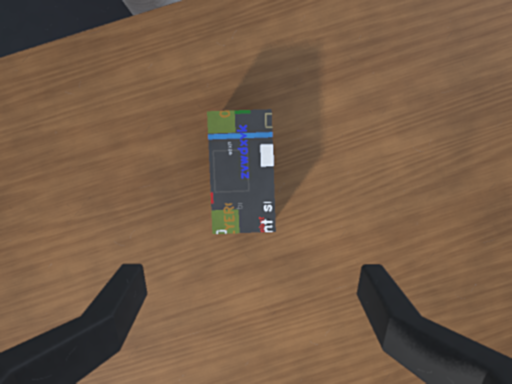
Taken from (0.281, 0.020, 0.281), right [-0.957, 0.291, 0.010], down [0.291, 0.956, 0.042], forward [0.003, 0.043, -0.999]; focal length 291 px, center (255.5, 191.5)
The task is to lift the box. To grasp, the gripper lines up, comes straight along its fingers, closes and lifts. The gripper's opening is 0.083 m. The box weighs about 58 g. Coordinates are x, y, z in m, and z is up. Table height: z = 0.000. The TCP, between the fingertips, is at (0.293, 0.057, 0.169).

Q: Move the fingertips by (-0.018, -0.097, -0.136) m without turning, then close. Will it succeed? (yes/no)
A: yes
